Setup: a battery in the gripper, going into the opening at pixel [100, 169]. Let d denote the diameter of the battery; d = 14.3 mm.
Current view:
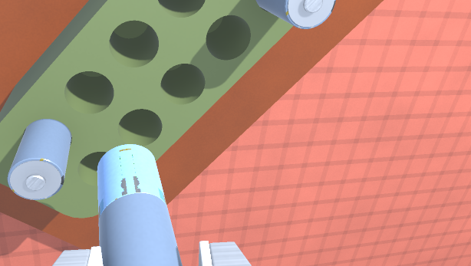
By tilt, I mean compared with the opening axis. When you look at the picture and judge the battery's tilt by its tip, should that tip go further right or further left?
The tip should go further right.

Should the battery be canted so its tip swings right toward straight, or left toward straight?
Right

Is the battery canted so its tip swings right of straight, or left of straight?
Left

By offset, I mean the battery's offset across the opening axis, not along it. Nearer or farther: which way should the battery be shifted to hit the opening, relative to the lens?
Farther

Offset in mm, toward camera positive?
23.6 mm

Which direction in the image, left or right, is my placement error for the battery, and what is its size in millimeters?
Right, 7.6 mm

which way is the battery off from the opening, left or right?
right

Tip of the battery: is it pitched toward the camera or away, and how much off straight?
Toward, 2°

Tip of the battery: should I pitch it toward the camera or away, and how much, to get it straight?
Away, 2°
